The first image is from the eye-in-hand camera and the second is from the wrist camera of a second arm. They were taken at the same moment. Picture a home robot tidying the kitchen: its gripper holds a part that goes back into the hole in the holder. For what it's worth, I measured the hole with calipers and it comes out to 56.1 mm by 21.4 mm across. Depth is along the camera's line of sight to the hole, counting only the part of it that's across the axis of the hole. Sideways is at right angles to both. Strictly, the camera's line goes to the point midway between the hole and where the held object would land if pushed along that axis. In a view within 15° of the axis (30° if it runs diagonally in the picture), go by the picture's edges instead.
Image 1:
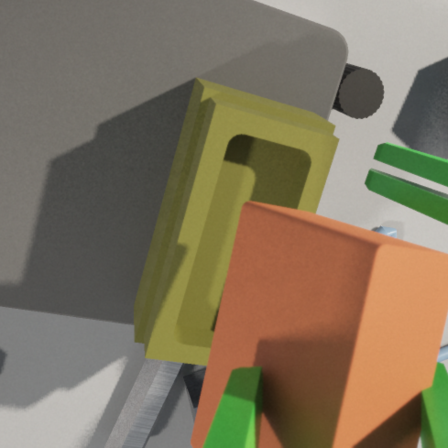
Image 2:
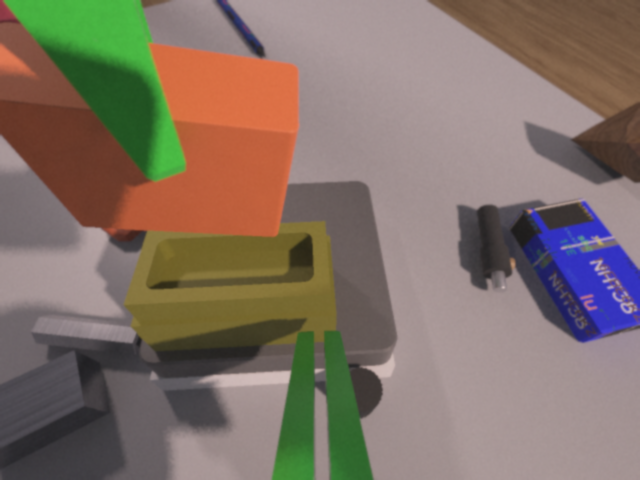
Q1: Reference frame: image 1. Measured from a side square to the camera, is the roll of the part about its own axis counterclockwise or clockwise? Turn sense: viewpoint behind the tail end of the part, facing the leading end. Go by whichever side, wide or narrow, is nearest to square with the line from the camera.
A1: counterclockwise
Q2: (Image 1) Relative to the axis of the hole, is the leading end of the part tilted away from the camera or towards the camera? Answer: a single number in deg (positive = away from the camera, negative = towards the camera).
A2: 1
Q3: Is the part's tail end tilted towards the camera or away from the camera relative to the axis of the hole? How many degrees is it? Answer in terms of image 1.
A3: 1° towards
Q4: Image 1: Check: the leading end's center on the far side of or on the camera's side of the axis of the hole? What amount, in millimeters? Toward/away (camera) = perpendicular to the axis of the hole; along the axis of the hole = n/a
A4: 6 mm to the far side
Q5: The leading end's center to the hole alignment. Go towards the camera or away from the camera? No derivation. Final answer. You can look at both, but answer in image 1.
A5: towards
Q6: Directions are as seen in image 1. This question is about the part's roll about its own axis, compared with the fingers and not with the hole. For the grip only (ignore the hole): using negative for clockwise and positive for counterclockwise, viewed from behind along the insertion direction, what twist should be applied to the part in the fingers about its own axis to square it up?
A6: 17°
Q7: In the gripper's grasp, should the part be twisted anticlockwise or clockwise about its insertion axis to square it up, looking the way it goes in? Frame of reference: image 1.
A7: Anticlockwise
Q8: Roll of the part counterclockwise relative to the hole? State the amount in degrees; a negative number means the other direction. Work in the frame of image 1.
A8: 0
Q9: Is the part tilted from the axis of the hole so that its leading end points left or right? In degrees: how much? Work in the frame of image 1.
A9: 18° left
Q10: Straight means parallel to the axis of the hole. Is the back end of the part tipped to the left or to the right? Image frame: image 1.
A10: right
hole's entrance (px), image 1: [242, 248]
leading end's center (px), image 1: [253, 326]
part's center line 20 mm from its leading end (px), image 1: [301, 358]
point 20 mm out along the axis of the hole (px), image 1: [256, 280]
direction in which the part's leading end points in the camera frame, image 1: [-0.57, -0.14, 0.81]
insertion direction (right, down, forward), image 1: [-0.32, -0.28, 0.91]
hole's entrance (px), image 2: [232, 259]
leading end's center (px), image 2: [187, 204]
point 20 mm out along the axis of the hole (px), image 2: [219, 221]
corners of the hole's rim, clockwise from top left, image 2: [158, 239], [312, 232], [314, 281], [143, 290]
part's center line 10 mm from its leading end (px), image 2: [182, 185]
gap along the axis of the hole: 28 mm
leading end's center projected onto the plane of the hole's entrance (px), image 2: [211, 260]
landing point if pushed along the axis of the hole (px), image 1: [233, 275]
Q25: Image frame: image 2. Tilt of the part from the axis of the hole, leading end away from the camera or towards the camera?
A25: away
